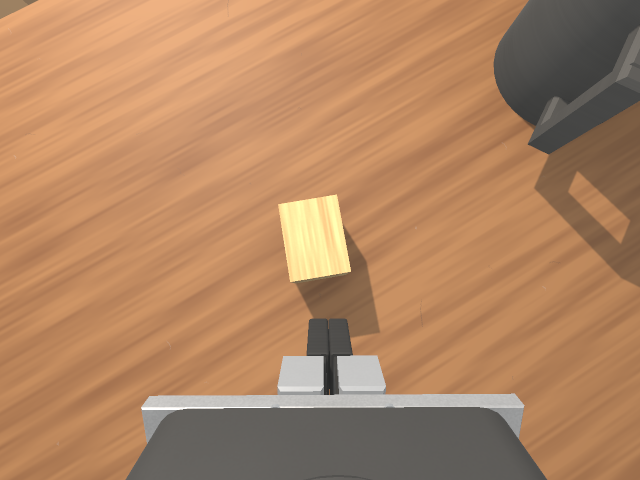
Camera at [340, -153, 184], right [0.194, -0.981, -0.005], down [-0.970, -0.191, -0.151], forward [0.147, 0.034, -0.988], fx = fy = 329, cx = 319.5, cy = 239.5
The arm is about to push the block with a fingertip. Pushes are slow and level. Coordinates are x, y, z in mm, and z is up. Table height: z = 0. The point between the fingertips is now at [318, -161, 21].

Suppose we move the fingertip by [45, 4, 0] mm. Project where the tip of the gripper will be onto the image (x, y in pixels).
[336, 244]

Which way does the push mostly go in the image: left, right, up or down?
up

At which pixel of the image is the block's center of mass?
[314, 242]

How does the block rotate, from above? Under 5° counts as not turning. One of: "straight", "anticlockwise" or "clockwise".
anticlockwise

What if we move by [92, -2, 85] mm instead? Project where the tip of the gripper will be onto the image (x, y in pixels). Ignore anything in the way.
[407, 32]

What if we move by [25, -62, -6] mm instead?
[457, 309]

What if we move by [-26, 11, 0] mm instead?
[294, 389]

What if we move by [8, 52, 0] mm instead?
[225, 299]

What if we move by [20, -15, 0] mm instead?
[366, 303]

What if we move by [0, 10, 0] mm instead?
[307, 333]

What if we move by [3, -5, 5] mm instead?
[340, 336]
